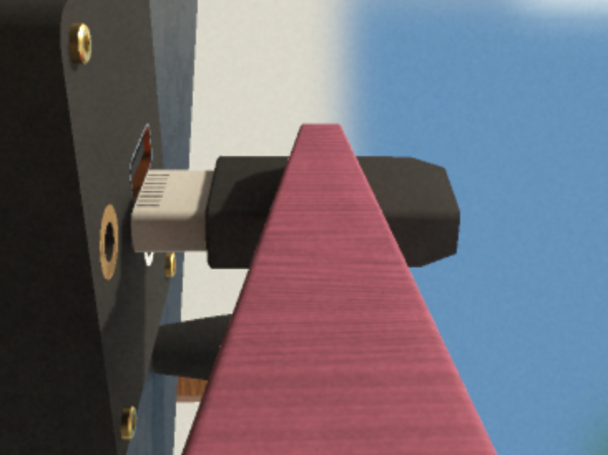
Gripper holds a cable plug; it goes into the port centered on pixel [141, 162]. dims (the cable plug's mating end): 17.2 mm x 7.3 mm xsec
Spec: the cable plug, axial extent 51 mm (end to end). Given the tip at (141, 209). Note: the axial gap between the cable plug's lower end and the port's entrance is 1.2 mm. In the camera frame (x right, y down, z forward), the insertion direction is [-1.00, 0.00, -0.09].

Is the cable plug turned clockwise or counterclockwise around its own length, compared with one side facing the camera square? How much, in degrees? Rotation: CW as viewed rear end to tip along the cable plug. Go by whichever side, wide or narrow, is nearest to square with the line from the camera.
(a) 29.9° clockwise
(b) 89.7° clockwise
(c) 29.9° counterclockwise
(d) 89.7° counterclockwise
c

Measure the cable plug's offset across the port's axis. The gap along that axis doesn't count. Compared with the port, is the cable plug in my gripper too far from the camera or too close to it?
It's too close to the camera.

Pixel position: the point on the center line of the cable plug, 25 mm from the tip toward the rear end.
(294, 209)

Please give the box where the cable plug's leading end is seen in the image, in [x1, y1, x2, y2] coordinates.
[130, 170, 150, 251]

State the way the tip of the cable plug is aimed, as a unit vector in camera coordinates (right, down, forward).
[-1.00, -0.01, -0.09]

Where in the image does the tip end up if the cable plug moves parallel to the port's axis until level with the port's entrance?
(133, 209)
